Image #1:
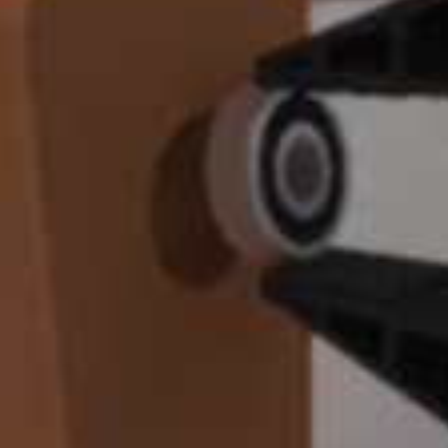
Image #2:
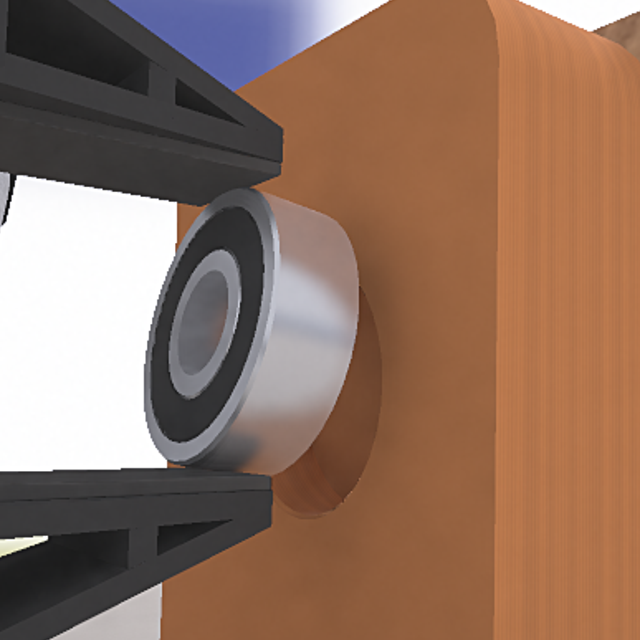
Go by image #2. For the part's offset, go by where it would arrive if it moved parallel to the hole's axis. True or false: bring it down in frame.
True
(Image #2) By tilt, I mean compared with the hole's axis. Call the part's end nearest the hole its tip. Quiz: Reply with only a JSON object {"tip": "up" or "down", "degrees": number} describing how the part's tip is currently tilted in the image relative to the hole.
{"tip": "down", "degrees": 9}
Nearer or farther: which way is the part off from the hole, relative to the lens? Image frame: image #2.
Nearer
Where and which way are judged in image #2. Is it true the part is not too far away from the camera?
Yes
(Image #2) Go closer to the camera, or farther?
Farther.
